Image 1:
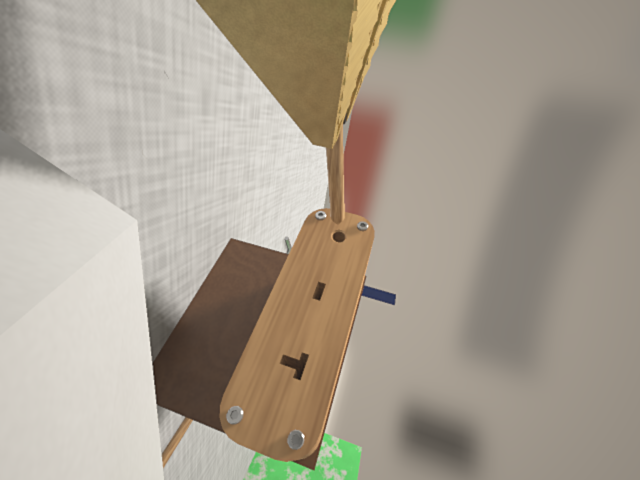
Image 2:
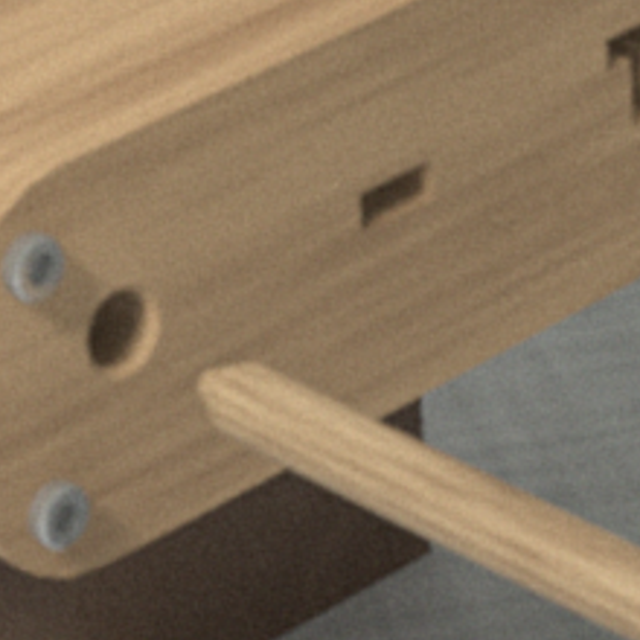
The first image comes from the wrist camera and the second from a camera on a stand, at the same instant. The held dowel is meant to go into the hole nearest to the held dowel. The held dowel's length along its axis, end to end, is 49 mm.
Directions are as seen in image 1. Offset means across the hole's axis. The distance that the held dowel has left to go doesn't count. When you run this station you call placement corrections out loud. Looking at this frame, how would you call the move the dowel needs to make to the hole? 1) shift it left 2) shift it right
2
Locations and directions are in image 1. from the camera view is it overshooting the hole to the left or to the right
to the left
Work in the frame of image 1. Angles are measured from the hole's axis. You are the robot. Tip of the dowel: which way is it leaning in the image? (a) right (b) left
a
